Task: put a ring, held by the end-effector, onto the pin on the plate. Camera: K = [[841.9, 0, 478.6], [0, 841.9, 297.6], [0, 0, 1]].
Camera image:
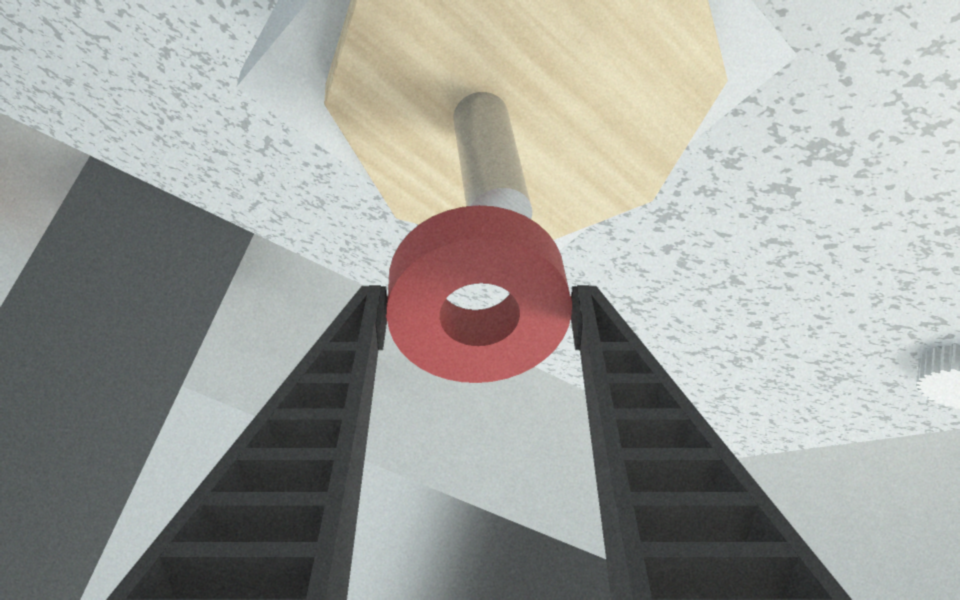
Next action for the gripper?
Tilt the ring's tail end 4° away from the viewer, pivoting on its leading end. Move the ring 8.6 mm to the right and 3.8 mm away from the viewer. Then push it straight on.

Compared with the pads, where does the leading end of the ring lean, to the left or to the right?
left
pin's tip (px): (500, 215)
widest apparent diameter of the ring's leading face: 175 px
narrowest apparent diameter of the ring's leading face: 140 px
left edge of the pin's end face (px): (468, 220)
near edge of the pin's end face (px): (496, 188)
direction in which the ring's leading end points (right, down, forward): [-0.05, -0.62, 0.78]
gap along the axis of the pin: 29.0 mm
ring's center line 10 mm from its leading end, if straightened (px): (480, 307)
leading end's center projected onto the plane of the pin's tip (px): (466, 209)
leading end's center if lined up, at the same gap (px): (514, 285)
